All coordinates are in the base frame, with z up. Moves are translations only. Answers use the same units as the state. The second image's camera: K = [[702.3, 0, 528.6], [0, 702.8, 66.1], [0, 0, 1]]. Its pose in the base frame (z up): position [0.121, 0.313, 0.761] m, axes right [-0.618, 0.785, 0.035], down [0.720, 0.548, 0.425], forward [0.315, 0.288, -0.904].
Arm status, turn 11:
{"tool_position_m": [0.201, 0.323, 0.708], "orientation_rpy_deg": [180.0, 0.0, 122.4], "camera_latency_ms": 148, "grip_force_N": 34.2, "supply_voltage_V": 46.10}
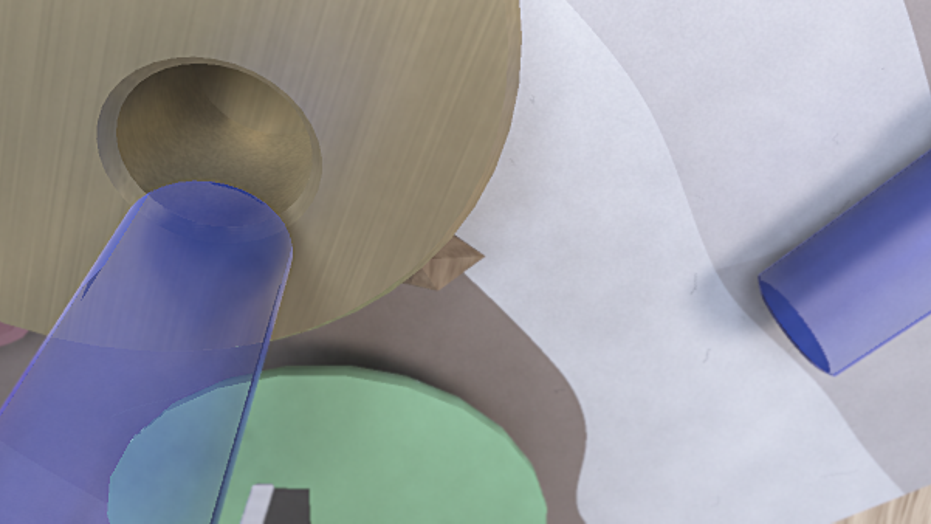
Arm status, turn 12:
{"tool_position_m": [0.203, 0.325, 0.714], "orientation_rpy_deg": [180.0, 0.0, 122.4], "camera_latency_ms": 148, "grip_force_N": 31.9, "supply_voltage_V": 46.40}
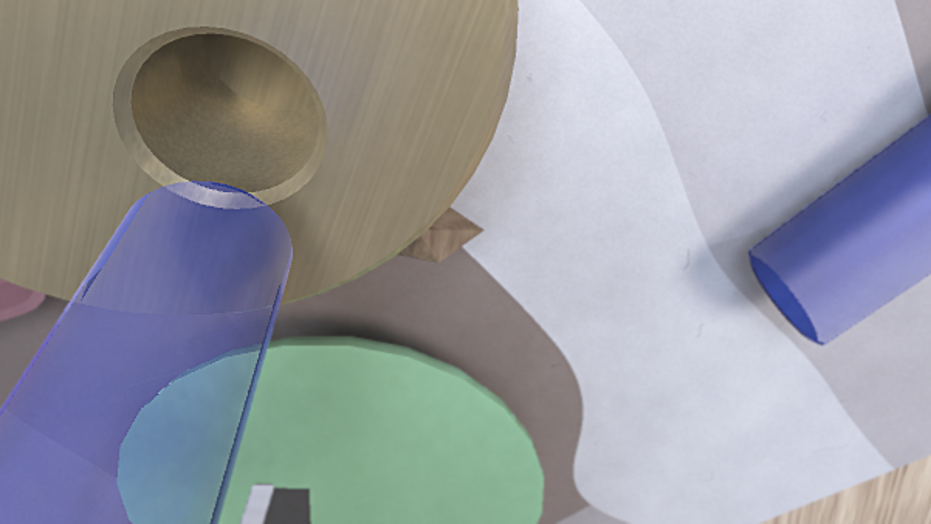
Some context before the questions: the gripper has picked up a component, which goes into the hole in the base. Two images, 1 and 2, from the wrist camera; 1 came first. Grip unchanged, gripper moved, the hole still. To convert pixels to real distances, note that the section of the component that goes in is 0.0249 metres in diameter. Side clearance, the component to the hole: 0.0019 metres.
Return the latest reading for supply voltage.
46.40 V
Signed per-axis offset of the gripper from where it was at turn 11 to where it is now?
[0.002, 0.002, 0.006]
